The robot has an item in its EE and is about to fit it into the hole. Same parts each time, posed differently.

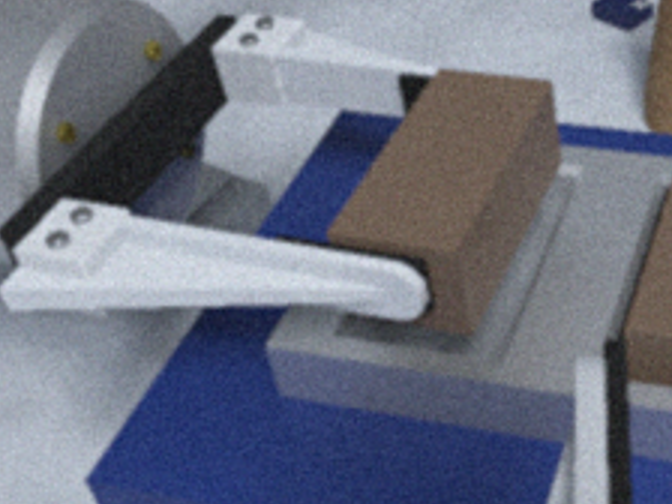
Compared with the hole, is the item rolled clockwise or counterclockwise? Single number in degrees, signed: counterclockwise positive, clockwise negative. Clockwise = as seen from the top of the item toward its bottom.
-3
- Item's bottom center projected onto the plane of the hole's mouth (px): (468, 271)

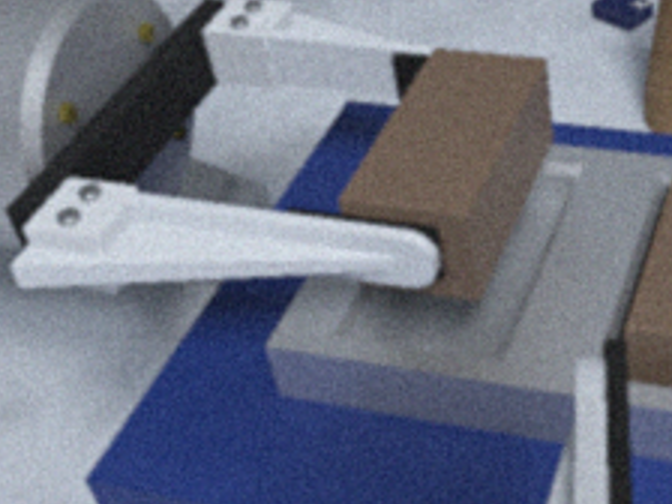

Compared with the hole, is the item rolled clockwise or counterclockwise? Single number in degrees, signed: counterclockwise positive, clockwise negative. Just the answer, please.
0
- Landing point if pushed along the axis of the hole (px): (467, 245)

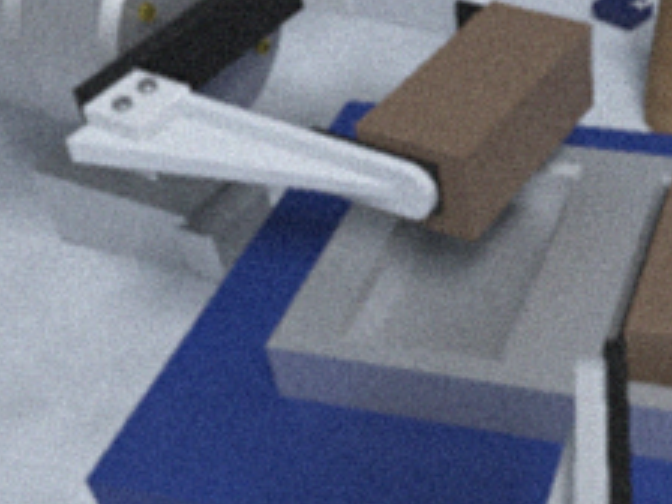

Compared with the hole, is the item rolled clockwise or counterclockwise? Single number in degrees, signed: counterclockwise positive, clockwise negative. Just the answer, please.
-13
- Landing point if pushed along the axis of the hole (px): (492, 195)

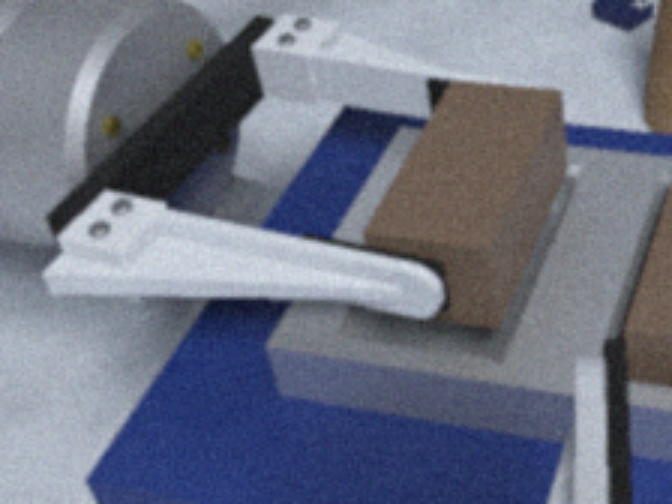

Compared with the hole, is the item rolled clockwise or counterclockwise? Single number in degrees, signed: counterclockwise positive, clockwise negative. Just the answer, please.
0
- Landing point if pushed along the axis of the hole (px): (480, 239)

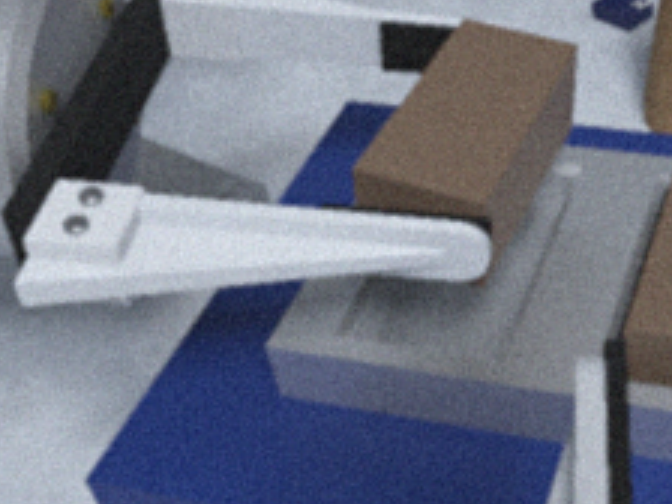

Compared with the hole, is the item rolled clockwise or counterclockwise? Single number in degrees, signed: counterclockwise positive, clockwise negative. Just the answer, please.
-3
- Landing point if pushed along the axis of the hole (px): (481, 251)

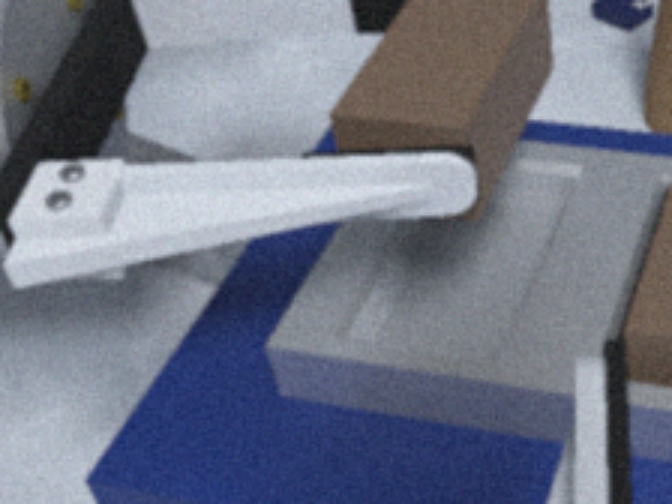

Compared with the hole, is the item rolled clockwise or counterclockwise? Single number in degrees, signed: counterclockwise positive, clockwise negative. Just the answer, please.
0
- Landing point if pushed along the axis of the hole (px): (473, 236)

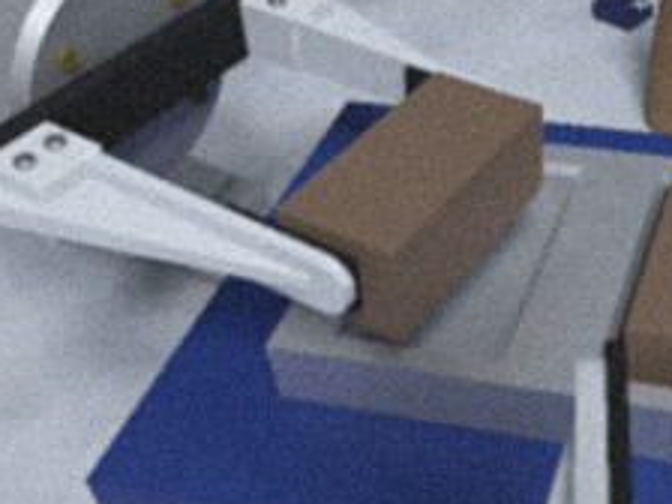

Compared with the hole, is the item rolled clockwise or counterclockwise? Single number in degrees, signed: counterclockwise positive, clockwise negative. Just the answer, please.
-14
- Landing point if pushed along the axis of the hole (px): (430, 280)

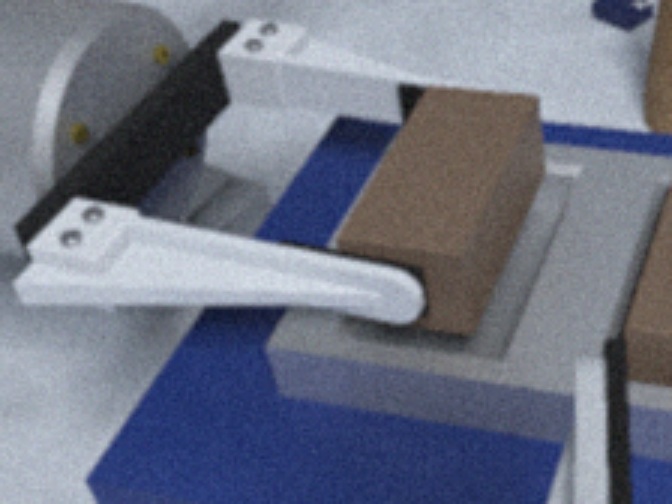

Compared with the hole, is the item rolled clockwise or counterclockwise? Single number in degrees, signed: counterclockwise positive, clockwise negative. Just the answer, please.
0
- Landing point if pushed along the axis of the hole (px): (456, 243)
